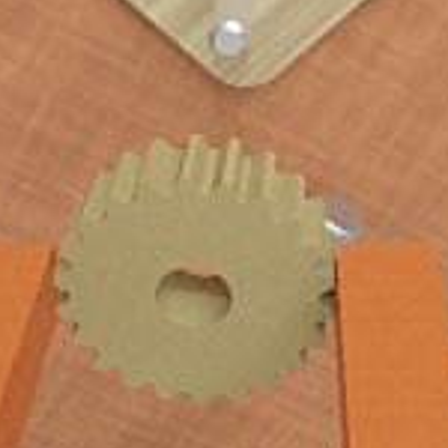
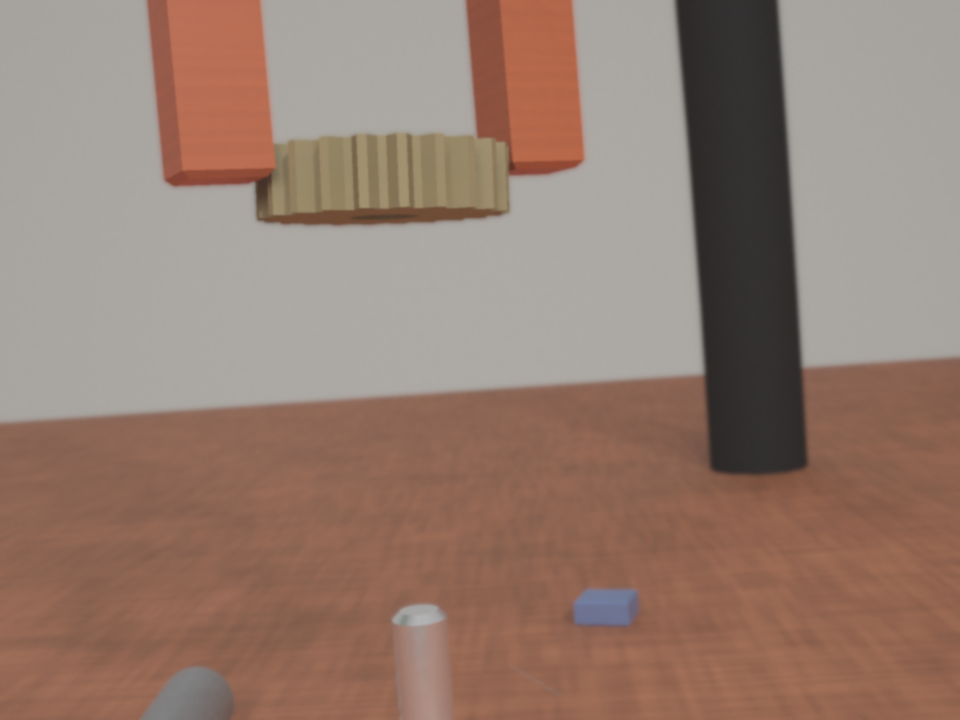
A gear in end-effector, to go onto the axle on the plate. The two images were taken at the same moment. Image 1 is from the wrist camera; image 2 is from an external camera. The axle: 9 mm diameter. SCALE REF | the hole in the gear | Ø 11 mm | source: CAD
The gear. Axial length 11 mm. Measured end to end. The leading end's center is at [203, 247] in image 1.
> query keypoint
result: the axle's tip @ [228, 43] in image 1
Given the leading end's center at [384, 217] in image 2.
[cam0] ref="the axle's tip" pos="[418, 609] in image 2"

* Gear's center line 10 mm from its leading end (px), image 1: [194, 294]
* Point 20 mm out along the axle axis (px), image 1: [222, 90]
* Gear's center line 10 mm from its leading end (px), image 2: [381, 154]
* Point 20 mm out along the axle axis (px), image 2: [409, 488]
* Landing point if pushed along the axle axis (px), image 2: [414, 607]
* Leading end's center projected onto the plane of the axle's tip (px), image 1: [228, 49]
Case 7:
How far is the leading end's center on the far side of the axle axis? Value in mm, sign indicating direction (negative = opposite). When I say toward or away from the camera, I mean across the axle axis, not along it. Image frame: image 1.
1.6
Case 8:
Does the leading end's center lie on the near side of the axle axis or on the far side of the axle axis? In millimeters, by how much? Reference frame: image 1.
Far side, 1.6 mm
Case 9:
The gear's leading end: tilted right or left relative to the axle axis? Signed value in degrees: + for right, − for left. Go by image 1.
2
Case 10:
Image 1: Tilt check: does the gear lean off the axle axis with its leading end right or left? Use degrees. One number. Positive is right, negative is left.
2
